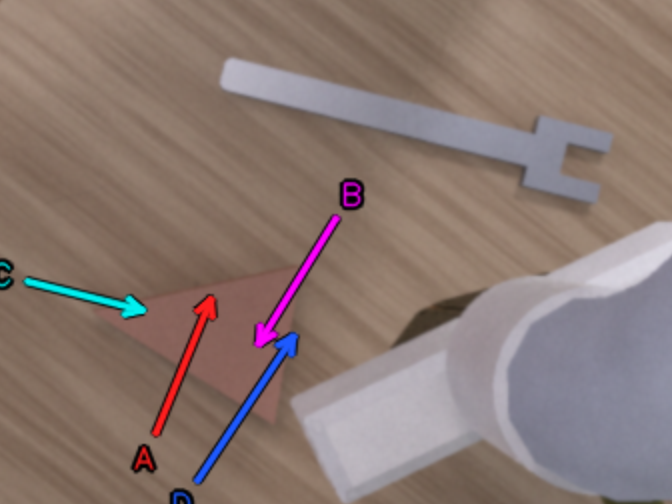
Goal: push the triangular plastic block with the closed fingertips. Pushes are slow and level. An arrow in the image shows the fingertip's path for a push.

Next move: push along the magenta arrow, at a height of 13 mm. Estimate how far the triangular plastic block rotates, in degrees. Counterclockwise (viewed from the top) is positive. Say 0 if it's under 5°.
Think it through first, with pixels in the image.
The push goes from (336, 218) to (258, 343).
In the image, it goes mostly down.
The center of mass is at (221, 332).
The push's line passes right of the center of mass.
Pushing down, right of the center of mass, turns it clockwise.
Answer: -23
